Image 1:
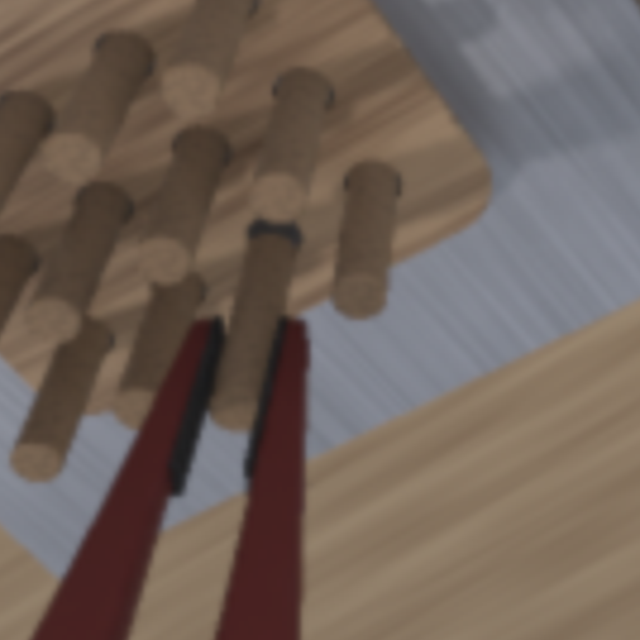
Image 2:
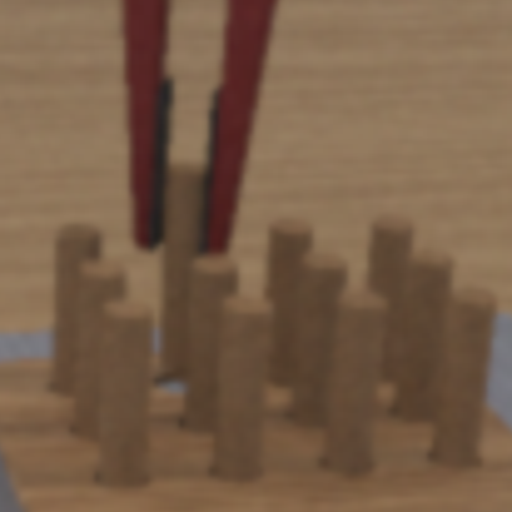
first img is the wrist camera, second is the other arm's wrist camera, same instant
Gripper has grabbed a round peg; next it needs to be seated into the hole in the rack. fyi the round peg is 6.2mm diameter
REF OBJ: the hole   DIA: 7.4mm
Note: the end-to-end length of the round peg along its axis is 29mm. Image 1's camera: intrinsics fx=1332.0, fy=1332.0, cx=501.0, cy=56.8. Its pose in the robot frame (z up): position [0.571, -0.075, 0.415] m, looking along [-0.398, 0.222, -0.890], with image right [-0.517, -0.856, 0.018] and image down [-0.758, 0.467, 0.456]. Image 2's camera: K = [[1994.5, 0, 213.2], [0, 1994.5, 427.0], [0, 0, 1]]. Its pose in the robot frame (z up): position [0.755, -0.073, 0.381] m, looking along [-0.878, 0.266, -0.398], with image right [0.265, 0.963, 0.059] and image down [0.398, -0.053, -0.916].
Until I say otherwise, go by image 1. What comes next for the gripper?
It's lined up and straight, so push it straight in.
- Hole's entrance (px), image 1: (273, 237)
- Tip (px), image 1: (271, 252)
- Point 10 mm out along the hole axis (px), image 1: (262, 285)
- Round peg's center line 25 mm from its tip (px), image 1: (242, 385)
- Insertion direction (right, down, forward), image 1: [-0.02, -0.46, 0.89]
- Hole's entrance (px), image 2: (178, 382)
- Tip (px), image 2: (179, 364)
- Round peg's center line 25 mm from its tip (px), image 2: (187, 196)
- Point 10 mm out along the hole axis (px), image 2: (181, 317)
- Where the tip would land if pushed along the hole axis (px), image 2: (178, 381)
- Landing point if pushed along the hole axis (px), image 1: (274, 240)
